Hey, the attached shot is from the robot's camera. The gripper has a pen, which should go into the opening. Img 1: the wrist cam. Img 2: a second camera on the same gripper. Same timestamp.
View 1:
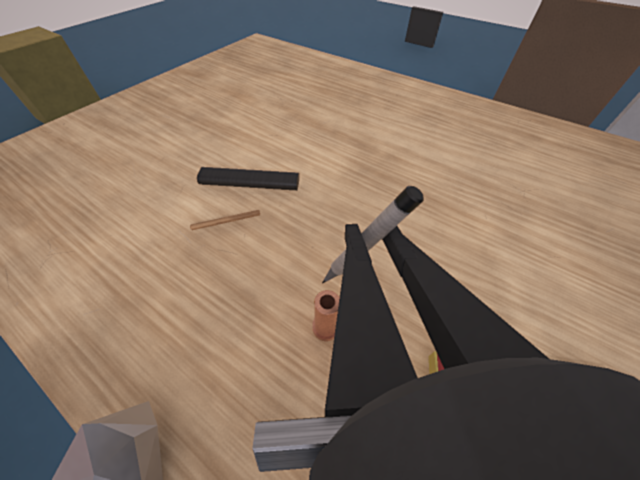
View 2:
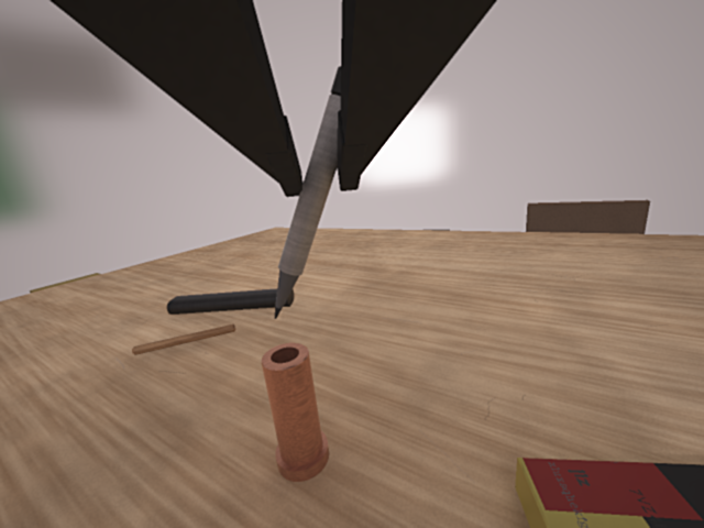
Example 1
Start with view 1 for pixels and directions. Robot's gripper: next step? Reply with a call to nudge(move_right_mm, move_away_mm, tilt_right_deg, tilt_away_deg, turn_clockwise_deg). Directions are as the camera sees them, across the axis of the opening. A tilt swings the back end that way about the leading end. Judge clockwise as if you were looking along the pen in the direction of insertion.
nudge(3.8, -7.9, -25, 0, 0)
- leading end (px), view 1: [322, 282]
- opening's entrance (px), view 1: [327, 301]
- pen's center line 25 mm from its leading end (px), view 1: [340, 265]
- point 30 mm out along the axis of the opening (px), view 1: [328, 280]
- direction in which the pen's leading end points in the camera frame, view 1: [-0.43, 0.53, 0.73]
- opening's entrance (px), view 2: [285, 354]
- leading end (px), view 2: [275, 318]
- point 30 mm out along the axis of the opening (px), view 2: [271, 280]
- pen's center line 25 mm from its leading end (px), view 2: [293, 260]
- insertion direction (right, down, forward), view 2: [0.10, 0.95, 0.29]
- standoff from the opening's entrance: 11.7 mm
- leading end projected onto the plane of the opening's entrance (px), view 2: [280, 344]
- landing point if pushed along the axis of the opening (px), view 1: [322, 290]
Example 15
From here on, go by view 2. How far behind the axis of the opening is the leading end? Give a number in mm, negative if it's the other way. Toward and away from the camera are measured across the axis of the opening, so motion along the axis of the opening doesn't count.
8.7
